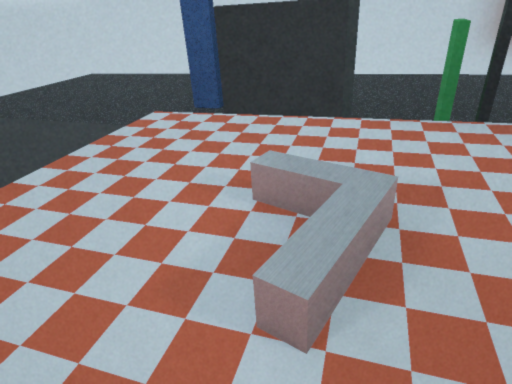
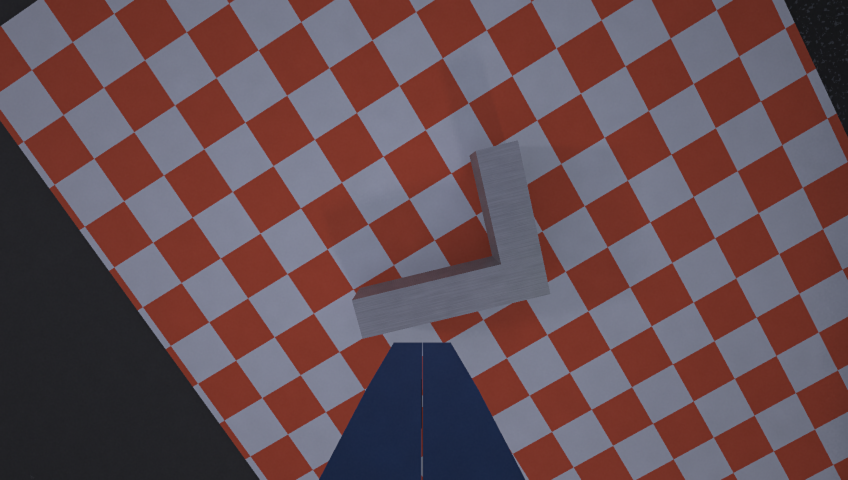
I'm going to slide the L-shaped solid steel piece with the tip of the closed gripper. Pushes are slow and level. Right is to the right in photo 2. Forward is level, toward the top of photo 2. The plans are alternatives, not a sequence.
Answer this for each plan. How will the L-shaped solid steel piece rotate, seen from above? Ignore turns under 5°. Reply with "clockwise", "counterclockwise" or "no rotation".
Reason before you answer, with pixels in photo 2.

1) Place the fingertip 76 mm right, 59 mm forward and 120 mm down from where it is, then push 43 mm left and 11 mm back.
Center of mass: (469, 258)
Path: (566, 157) to (484, 177)
Looking along the push, its line passes 42 mm right of the center of mass.
Pushing on the right turns it counterclockwise.
Answer: counterclockwise

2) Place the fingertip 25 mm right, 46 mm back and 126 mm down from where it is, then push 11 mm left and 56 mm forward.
Center of mass: (469, 258)
Path: (465, 343) to (447, 247)
Looking along the push, its line passes 11 mm left of the center of mass.
Pushing on the left turns it clockwise.
Answer: clockwise

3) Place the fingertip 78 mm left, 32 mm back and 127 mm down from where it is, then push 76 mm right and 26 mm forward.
Center of mass: (469, 258)
Path: (286, 319) to (418, 276)
The line of the push goes through the center of mass.
That leaves almost no lever to turn it.
Answer: no rotation

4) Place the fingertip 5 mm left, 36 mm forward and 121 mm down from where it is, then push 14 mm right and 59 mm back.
Center of mass: (469, 258)
Path: (413, 201) to (439, 307)
Looking along the push, its line passes 23 mm right of the center of mass.
Pushing on the right turns it counterclockwise.
Answer: counterclockwise

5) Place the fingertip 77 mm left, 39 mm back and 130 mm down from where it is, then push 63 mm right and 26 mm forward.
Center of mass: (469, 258)
Path: (291, 329) to (399, 285)
Looking along the push, its line passes 1 mm left of the center of mass.
That leaves almost no lever to turn it.
Answer: no rotation
